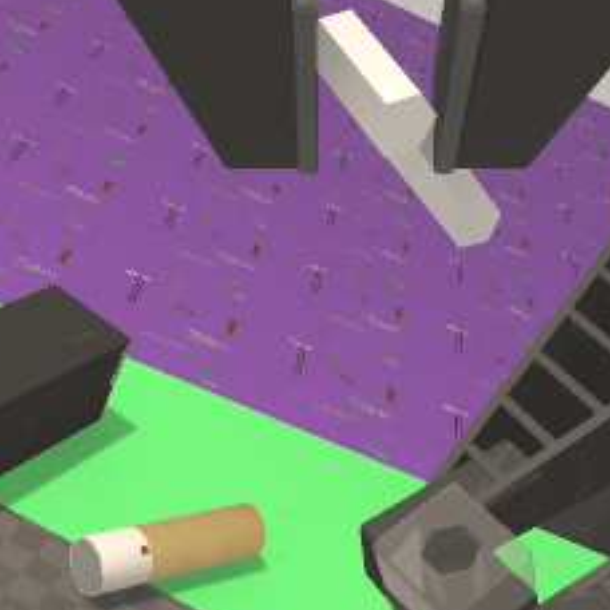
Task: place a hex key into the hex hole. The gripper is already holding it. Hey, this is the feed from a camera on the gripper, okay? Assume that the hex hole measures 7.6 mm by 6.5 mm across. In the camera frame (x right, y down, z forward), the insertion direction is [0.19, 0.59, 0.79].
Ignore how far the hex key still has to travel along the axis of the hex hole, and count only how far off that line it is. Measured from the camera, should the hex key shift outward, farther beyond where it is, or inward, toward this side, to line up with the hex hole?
Inward

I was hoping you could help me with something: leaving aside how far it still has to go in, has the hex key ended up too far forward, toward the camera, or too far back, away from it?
back

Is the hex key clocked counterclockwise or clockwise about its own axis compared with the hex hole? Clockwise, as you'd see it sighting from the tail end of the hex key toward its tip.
clockwise

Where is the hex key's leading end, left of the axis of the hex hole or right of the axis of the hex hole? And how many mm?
9.3 mm right

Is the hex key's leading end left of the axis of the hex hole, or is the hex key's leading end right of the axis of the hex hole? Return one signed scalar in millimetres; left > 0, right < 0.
-9.3

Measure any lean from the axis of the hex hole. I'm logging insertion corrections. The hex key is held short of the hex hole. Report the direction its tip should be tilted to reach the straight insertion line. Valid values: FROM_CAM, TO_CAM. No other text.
TO_CAM

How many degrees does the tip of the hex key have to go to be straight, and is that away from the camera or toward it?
10°, toward the camera

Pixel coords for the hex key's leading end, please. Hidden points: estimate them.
(474, 223)

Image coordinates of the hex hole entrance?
(450, 548)

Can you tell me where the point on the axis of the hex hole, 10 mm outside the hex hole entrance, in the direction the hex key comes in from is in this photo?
(441, 504)

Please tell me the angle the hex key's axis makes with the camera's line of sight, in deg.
39

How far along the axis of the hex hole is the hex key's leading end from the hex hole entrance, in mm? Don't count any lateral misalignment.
27.9 mm

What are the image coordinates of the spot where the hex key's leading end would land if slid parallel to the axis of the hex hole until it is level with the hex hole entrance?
(494, 371)
